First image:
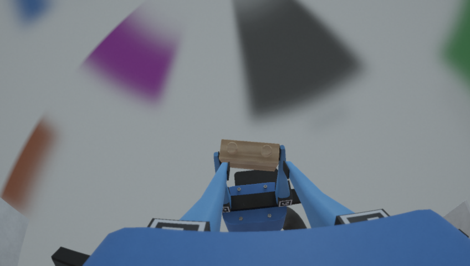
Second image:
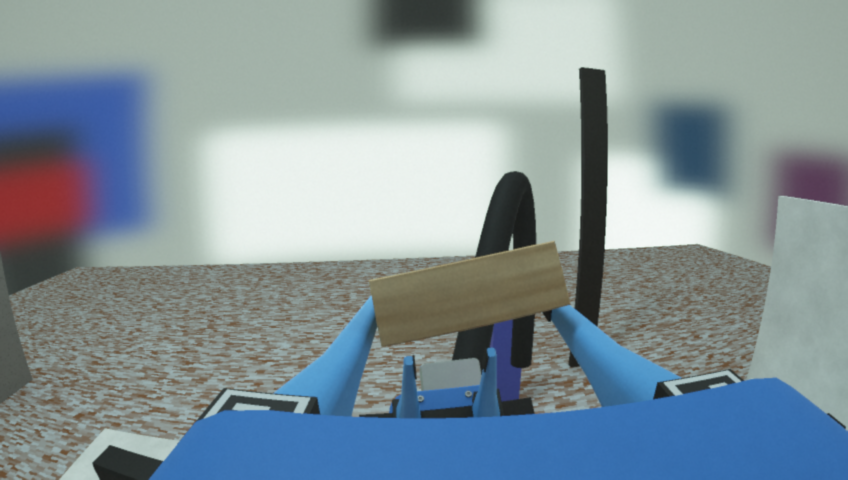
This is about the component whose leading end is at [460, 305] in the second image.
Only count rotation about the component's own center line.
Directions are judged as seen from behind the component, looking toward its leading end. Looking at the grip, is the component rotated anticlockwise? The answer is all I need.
yes
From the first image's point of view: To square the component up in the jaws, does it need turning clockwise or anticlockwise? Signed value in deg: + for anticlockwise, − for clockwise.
11
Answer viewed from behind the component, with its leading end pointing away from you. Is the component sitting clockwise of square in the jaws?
no
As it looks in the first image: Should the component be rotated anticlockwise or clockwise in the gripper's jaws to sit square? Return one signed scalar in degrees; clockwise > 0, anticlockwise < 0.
-11
